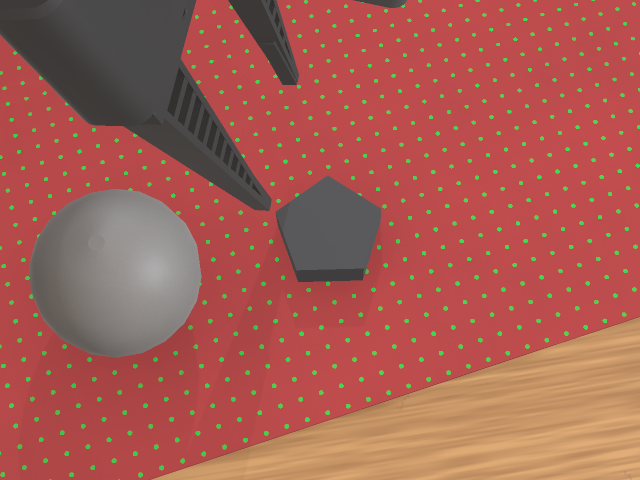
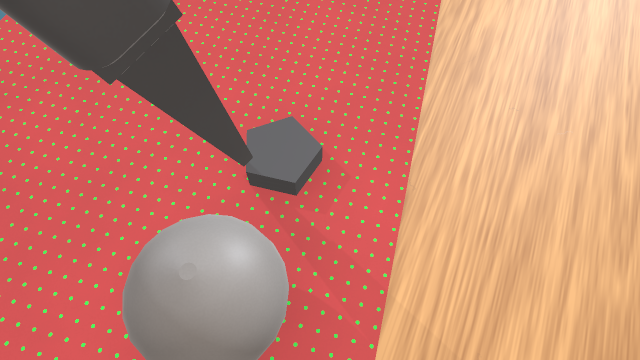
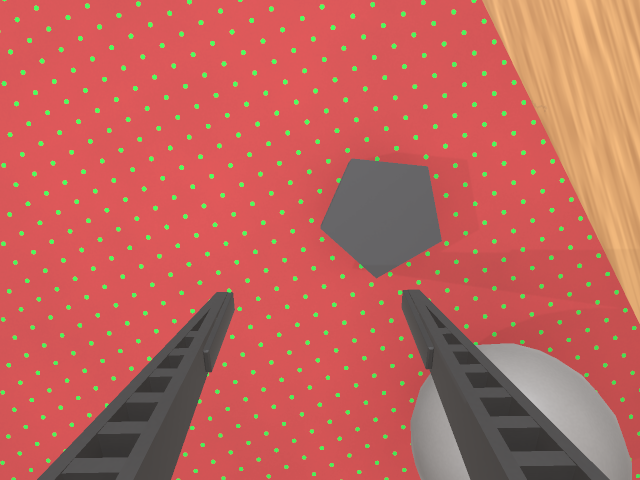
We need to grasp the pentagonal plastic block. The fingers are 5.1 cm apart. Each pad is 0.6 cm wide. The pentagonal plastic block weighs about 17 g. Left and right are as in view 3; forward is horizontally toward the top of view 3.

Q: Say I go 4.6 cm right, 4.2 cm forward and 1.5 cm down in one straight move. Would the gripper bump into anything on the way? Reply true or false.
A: false
